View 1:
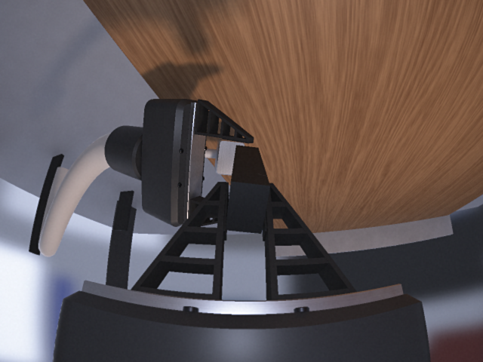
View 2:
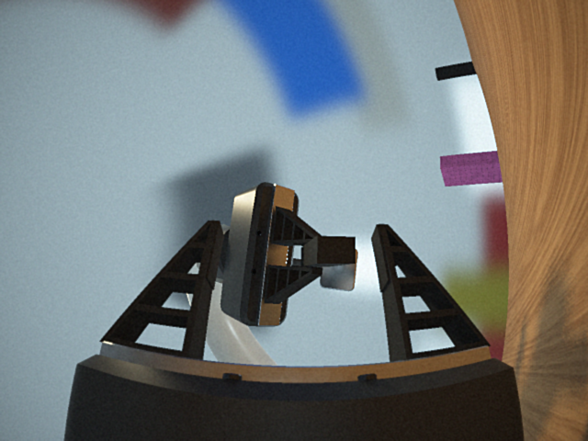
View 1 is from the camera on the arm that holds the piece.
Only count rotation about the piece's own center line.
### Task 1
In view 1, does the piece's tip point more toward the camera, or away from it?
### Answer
away
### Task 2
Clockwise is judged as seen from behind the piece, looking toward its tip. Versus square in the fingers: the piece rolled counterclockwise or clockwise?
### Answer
clockwise
